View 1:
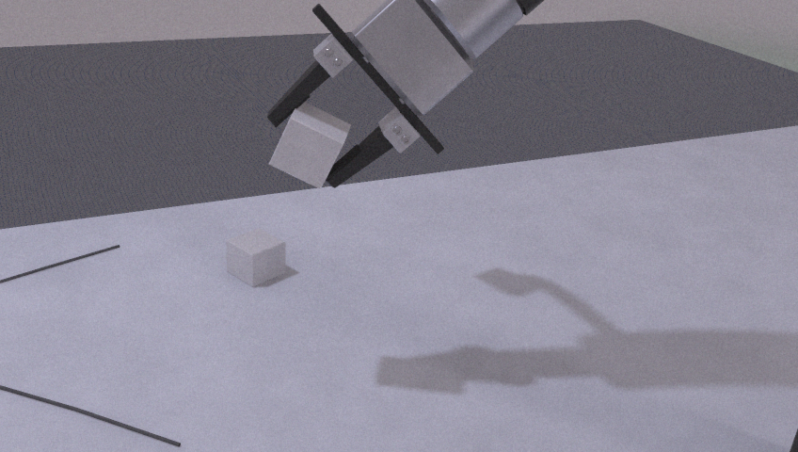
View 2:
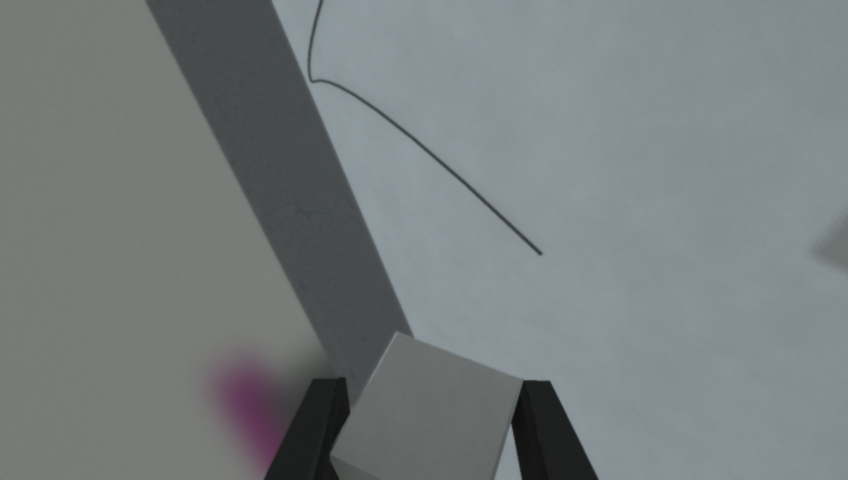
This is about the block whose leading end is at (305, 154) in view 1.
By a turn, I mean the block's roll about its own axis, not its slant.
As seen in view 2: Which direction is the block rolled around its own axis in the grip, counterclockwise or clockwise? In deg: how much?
23 deg clockwise
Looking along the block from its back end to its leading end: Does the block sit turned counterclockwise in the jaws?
no
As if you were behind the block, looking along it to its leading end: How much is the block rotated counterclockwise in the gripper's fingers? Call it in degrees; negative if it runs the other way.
-23
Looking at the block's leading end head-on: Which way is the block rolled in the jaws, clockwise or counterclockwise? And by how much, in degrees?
23 deg counterclockwise
